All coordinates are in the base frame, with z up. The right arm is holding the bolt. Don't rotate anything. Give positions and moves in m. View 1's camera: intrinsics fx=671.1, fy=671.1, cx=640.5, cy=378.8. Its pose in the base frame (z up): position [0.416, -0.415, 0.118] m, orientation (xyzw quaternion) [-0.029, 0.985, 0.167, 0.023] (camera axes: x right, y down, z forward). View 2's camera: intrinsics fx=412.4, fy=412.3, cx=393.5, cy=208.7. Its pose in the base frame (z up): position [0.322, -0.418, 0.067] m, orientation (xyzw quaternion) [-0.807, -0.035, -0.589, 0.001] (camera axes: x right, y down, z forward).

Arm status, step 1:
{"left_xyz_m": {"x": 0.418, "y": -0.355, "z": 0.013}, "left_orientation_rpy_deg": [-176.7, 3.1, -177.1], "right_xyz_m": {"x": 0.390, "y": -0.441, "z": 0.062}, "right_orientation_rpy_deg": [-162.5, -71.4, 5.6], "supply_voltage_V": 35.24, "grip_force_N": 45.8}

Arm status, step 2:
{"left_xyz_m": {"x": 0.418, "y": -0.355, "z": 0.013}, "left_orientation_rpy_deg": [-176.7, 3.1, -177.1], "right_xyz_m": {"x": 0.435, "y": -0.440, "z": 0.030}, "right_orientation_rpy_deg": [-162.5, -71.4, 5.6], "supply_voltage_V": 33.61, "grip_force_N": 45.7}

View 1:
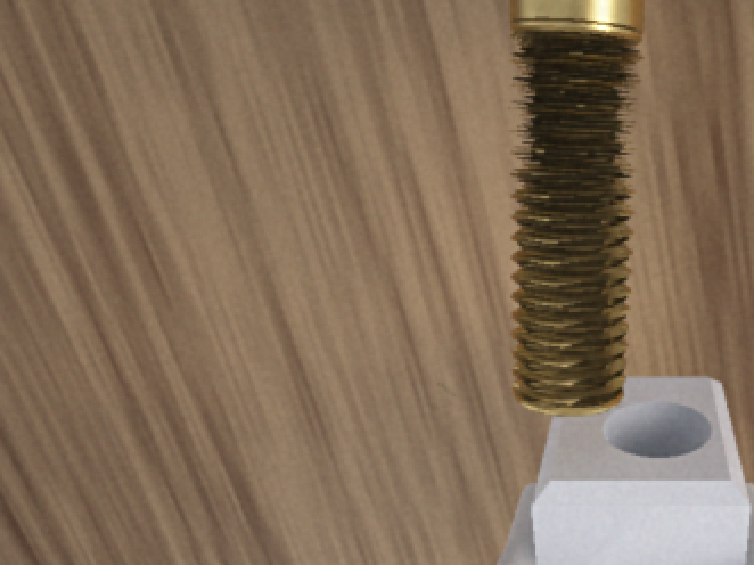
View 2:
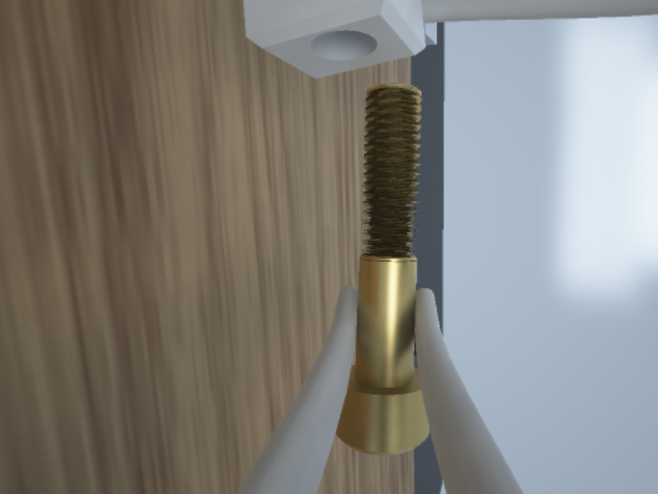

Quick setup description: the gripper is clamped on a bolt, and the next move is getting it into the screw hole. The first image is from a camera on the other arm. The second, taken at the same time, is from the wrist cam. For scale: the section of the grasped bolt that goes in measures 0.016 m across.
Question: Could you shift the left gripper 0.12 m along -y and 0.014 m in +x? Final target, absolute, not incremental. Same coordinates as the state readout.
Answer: {"x": 0.432, "y": -0.475, "z": 0.013}
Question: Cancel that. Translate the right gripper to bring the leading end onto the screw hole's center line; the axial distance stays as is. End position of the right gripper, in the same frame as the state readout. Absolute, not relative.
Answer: {"x": 0.423, "y": -0.442, "z": 0.021}
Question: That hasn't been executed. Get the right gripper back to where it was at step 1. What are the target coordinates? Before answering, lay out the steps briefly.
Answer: Now at {"x": 0.435, "y": -0.440, "z": 0.030}
Move by {"x": -0.045, "y": -0.001, "z": 0.032}
x: 0.435 - 0.045 = 0.390
y: -0.440 - 0.001 = -0.441
z: 0.030 + 0.032 = 0.062
=> {"x": 0.390, "y": -0.441, "z": 0.062}
